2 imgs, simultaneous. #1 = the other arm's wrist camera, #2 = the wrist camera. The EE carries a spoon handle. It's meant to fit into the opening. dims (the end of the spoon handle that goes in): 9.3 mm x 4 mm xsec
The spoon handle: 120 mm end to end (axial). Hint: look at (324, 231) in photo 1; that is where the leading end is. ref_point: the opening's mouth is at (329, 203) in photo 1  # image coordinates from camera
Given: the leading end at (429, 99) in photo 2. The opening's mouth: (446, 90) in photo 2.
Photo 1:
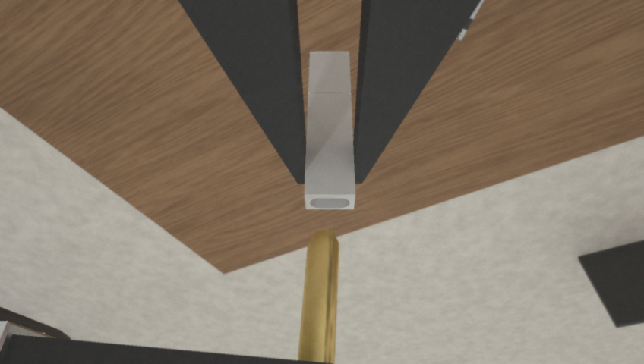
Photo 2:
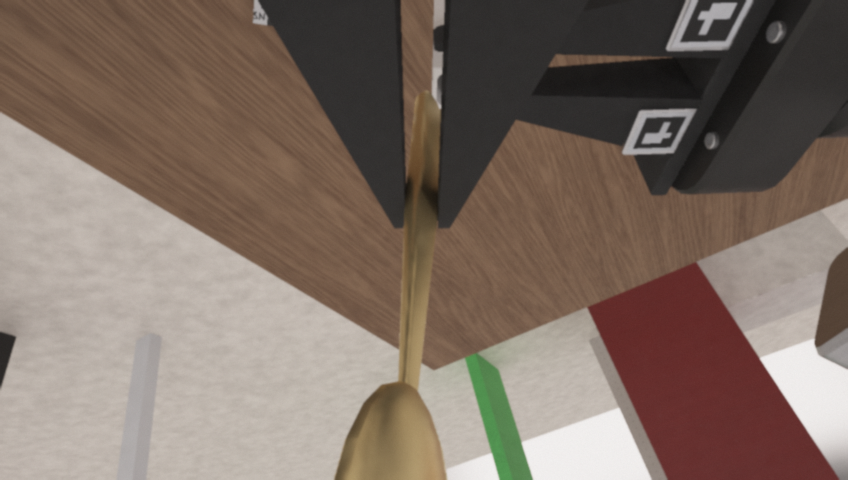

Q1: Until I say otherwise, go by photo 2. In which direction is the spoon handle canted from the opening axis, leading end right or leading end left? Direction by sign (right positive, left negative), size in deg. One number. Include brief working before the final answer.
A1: Leading end at (429, 99)
50 mm back along its center line: (418, 247)
If it were straight, that would be at (425, 255)
The difference has a component of 6.5 px left
At about 5.12 px/mm, that's 6.5 / 5.12 = 1.3 mm
Its tail end leans asin(1.3 / 50) = 1° that way, so its leading end points right
Answer: 1
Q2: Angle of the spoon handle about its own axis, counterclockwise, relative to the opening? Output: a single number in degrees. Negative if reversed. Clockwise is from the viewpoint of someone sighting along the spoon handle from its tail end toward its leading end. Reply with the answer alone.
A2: 32
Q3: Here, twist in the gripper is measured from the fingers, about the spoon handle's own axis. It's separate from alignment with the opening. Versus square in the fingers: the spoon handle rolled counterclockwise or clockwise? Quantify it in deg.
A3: counterclockwise, 32°
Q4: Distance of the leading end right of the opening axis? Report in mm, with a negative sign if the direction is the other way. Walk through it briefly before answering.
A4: Leading end at (429, 99), opening at (446, 90)
Gap along the axis ≈ 6.2 mm
Pushed straight in, it lands at (430, 84)
Its miss has a component of 16.7 px left
Scale that way ≈ 3.75 px/mm
Offset = 16.7 / 3.75 = 4.5 mm
Answer: -4.5
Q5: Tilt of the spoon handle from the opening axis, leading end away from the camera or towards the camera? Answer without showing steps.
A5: away
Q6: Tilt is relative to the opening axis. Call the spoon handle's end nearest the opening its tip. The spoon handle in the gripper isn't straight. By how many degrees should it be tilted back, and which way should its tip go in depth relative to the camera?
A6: 3°, tip toward the camera
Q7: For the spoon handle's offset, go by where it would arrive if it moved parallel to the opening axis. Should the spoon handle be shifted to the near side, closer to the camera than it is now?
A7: No
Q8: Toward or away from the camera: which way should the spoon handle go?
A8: Away from the camera
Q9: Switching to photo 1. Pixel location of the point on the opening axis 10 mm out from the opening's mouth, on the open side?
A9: (329, 238)
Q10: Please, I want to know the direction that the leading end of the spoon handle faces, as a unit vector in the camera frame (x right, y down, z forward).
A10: [0.06, -0.86, 0.51]
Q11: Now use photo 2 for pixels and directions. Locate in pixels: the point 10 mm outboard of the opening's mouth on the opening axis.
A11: (446, 113)
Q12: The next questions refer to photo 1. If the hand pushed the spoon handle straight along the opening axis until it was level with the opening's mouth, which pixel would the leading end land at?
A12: (324, 211)
